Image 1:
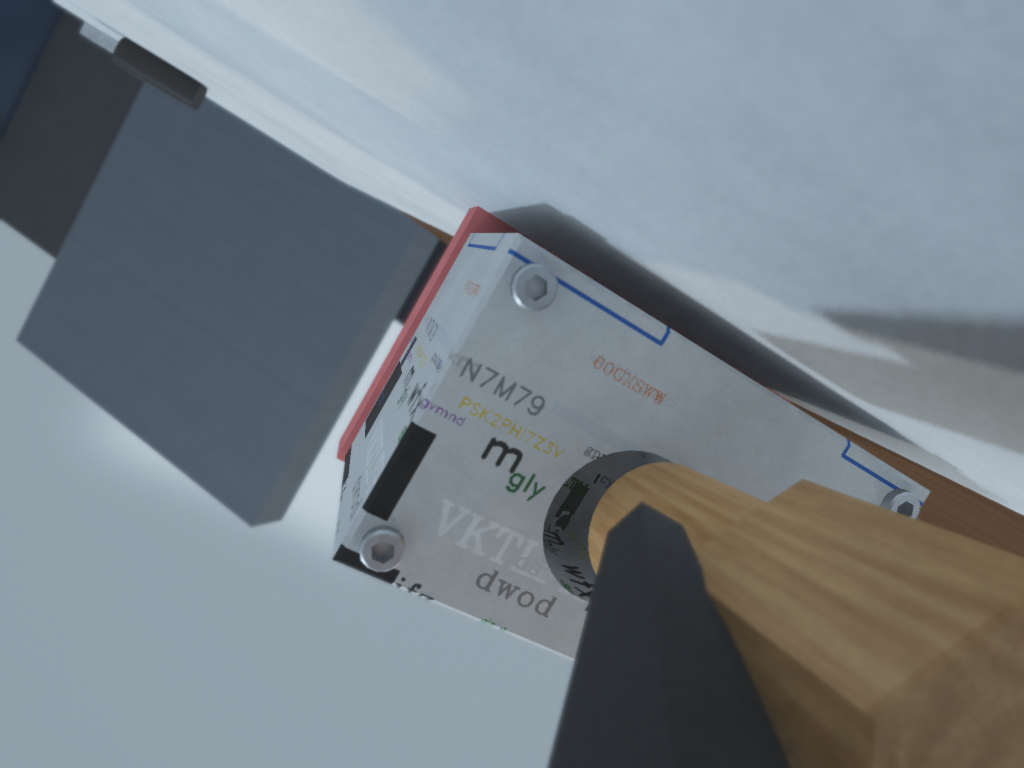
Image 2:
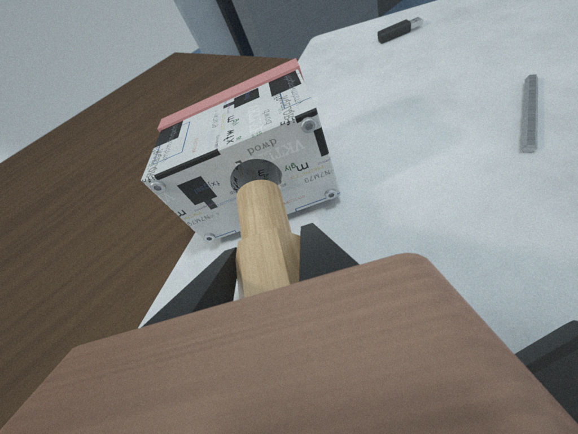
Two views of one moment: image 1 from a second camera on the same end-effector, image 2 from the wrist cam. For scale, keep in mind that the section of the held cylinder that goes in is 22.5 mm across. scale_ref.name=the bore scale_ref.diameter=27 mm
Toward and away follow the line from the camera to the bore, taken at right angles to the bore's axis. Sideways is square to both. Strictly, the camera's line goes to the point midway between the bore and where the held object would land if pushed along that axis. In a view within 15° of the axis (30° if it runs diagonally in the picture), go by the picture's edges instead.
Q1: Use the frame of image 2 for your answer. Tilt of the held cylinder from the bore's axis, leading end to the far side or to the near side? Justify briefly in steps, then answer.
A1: If it were straight, the held cylinder would be seen about 41° from end-on
It's seen about 47° from end-on
Its rear end leans 47 - 41 = 6° to the far side, so its leading end points to the near side
=> near side
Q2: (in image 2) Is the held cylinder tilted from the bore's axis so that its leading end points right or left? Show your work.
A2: Leading end at (258, 193)
30 mm back along its center line: (268, 242)
If it were straight, that would be at (262, 239)
The difference has a component of 5.4 px right
At about 2.31 px/mm, that's 5.4 / 2.31 = 2.3 mm
Its rear end leans asin(2.3 / 30) = 4° that way, so its leading end points left
=> left
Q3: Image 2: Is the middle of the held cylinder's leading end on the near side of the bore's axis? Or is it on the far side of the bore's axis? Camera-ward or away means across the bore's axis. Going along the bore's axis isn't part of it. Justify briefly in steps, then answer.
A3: Image 2: leading end at (258, 193), bore at (257, 181)
Image 1: leading end at (652, 531), bore at (623, 529)
Let g be the gap along the axis, d the offset away from image 2's camera, and s the offset to the right in image 2
s ≈ 0.1 mm
In image 2 it looks 6.1 mm out along the axis: 0.62 g + 0.78 d = 6.1
In image 1 it looks 3.3 mm across the axis (right is positive): 1.0 d + 0.01 s = 3.3
Solving: g = 5.7 mm, d = 3.3 mm
=> far side
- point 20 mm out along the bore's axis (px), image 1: (677, 594)
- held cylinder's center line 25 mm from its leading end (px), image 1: (745, 597)
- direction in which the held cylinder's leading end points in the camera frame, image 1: [-0.23, -0.09, 0.97]
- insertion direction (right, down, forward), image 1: [-0.20, -0.22, 0.95]
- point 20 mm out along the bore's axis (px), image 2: (259, 208)
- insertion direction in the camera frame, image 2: [-0.14, -0.72, 0.68]
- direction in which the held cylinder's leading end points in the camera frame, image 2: [-0.21, -0.78, 0.59]
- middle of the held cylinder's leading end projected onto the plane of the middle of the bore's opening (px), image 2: (257, 186)
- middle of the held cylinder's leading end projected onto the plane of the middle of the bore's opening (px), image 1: (638, 516)
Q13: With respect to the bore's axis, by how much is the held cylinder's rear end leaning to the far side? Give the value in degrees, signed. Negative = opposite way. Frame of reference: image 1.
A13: -4
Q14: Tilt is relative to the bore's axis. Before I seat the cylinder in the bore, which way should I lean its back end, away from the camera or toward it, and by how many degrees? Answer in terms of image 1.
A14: Away from the camera, by 4 degrees.
